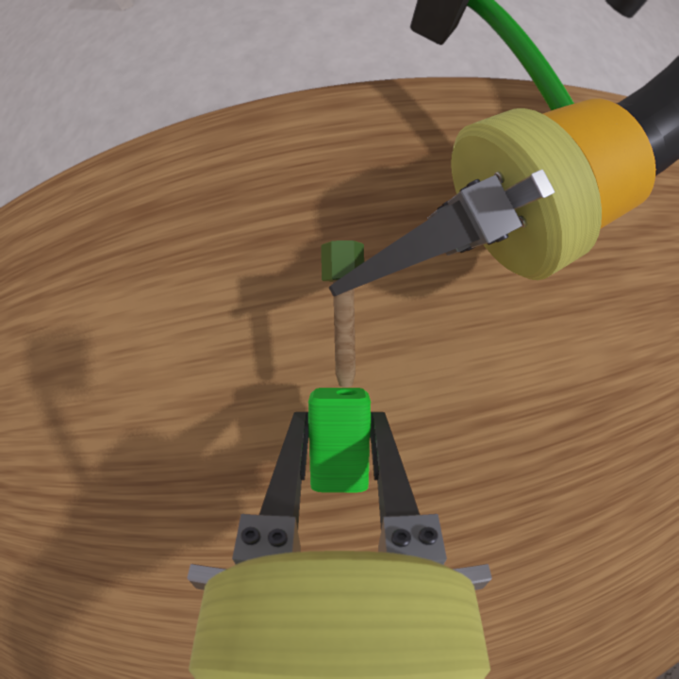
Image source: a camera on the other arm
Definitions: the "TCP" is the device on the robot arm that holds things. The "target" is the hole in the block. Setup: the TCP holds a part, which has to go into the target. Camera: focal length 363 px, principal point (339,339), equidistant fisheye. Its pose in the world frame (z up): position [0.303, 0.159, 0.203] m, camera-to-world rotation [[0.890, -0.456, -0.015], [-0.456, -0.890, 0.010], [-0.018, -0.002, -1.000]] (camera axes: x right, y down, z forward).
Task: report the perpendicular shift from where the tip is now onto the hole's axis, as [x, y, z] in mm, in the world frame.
[0.6, 0.1, -2.6]
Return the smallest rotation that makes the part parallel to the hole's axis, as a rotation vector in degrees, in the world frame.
[1, -1, -1]
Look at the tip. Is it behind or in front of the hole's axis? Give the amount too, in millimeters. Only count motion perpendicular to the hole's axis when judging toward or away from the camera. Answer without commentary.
in front, 2.7 mm
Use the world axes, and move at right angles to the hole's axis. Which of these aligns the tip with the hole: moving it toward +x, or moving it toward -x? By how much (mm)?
+x, 0.6 mm
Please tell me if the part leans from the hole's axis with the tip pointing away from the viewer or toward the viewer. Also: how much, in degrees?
toward, 2°
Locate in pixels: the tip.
(345,385)
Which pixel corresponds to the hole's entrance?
(346,392)
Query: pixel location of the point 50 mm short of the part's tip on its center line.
(342,263)
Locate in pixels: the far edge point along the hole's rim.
(346,389)
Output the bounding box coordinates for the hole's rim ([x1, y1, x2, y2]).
[336, 389, 357, 395]
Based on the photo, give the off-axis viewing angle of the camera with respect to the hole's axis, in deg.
74°
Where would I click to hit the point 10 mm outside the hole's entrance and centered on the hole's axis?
(346,369)
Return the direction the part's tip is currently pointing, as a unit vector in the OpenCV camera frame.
[0.02, 0.99, 0.10]
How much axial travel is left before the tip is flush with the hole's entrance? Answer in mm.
3.7 mm
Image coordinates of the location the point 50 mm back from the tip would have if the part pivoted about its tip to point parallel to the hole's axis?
(345,262)
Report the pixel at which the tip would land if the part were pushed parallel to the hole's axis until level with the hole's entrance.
(345,394)
